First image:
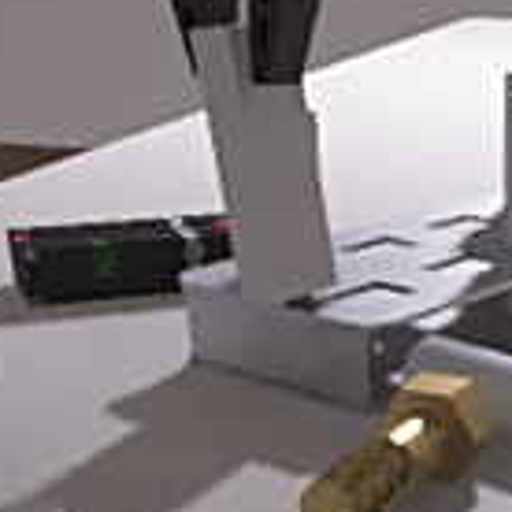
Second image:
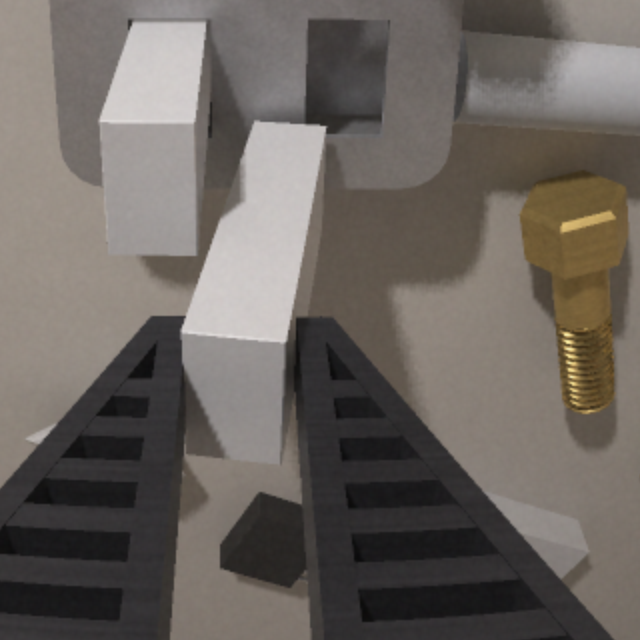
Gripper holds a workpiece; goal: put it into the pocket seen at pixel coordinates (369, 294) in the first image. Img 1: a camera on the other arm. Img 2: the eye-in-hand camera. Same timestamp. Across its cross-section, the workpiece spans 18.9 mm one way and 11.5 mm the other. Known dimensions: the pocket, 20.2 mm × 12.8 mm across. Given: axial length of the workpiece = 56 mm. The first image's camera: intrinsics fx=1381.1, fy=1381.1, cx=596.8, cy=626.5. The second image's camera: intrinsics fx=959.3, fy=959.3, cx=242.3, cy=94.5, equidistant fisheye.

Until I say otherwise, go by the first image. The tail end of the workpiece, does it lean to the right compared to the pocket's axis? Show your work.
Leading end at x=291, y=293
50 mm back along its center line: x=247, y=54
If it were straight, that would be at x=274, y=55
The difference has a component of 27.5 px to the left
At about 4.9 px/mm, that's 27.5 / 4.9 = 5.6 mm
Its tail end leans asin(5.6 / 50) = 6° that way, so its leading end points to the right
=> no
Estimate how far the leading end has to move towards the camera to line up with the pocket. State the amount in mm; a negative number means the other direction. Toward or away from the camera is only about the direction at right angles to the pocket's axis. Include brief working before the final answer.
The first image: leading end at x=291, y=293, pocket at x=369, y=294
The second image: leading end at x=289, y=175, pocket at x=346, y=80
Let g be the gap along the axis, d the offset away from the first image's camera, and s the offset to the right in the first image
s ≈ -17.4 mm
In the first image it looks 0.3 mm out along the axis: 0.96 g + 0.27 d + 0.01 s = 0.3
In the second image it looks 12.6 mm out along the axis: 0.38 g - 0.82 d - 0.43 s = 12.6
Solving: g = 2.0 mm, d = -5.3 mm
=> -5.3
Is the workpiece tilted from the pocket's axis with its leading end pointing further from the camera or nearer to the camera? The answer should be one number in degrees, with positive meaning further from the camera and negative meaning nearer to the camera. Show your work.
If it were straight, the workpiece would be seen about 74° from end-on
It's seen about 81° from end-on
Its tail end leans 81 - 74 = 7° further from the camera, so its leading end points nearer to the camera
=> -7
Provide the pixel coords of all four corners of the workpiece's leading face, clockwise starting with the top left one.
x=243, y=302, x=303, y=284, x=339, y=285, x=279, y=303
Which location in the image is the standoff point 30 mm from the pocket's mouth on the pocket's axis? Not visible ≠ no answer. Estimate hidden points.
x=362, y=160
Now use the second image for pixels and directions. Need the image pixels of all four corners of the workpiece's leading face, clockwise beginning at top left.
x=254, y=120, x=326, y=125, x=321, y=228, x=253, y=223
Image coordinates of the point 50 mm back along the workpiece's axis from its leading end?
x=241, y=369
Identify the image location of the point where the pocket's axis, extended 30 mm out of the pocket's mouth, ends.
x=368, y=166
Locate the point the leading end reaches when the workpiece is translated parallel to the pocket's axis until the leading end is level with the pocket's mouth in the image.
x=288, y=170
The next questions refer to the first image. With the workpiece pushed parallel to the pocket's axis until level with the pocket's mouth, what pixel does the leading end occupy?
x=292, y=302
